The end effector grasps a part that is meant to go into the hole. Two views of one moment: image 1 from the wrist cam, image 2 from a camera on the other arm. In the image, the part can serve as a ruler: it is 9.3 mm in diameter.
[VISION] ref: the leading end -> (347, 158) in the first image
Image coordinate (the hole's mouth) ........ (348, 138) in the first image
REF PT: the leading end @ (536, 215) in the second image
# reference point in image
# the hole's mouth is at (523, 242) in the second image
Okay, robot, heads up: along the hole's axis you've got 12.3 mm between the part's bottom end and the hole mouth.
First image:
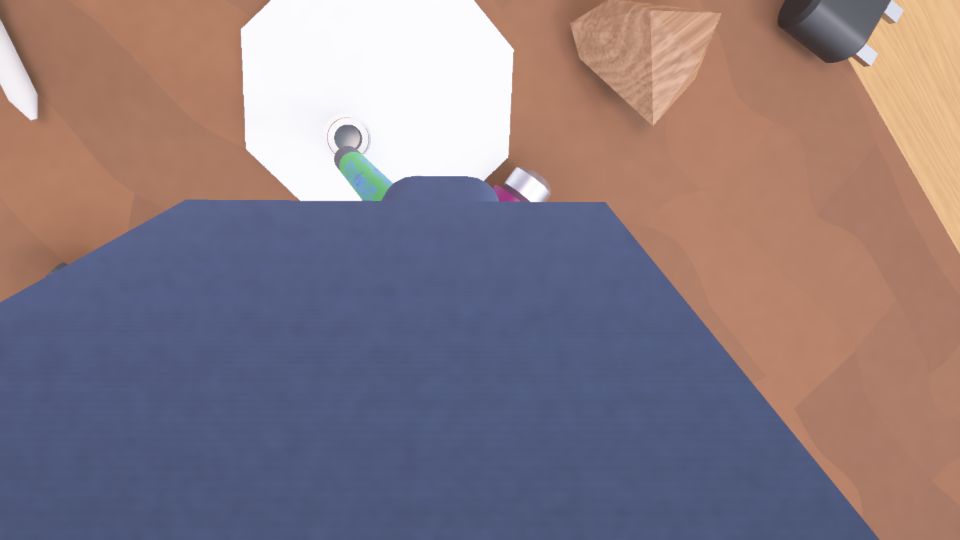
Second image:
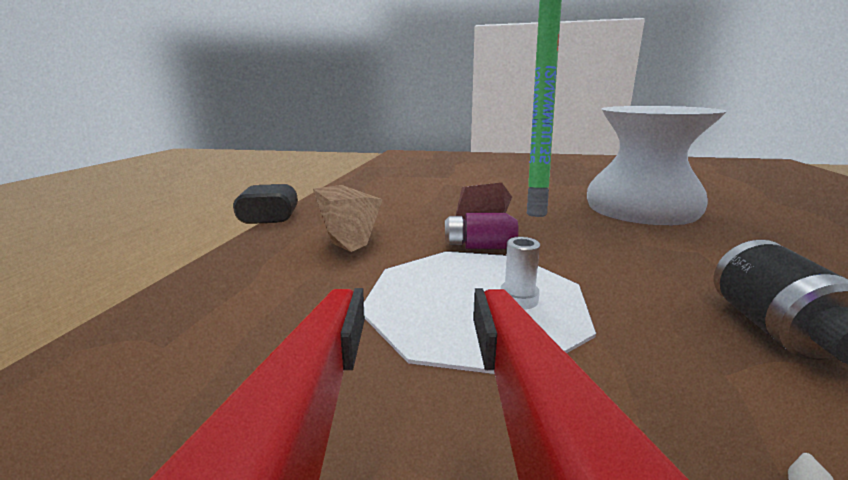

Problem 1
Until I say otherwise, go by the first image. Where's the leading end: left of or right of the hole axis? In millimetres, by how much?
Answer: 0.9 mm left

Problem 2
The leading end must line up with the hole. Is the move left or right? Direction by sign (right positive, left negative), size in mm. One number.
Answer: 0.9

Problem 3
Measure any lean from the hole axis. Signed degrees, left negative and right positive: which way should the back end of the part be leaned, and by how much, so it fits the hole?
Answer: -8°

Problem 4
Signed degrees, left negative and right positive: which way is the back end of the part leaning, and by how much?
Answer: +8°

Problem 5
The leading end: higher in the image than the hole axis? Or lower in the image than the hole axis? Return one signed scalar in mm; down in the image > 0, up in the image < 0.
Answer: 6.7

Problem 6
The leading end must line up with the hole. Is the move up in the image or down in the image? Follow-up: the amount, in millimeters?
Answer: 6.7 mm up

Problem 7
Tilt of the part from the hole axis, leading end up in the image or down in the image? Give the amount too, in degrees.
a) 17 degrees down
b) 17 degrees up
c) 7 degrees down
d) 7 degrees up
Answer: d

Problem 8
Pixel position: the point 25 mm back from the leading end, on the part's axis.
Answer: (360, 173)

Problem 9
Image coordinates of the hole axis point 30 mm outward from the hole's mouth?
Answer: (350, 139)

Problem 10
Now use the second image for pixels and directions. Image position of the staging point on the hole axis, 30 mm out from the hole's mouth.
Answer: (528, 180)

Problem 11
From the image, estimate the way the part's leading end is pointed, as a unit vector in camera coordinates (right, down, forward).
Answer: [-0.01, 0.98, 0.18]

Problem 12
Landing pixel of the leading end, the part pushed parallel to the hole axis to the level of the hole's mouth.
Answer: (534, 239)

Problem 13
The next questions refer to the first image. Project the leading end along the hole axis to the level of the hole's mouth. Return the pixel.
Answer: (346, 157)
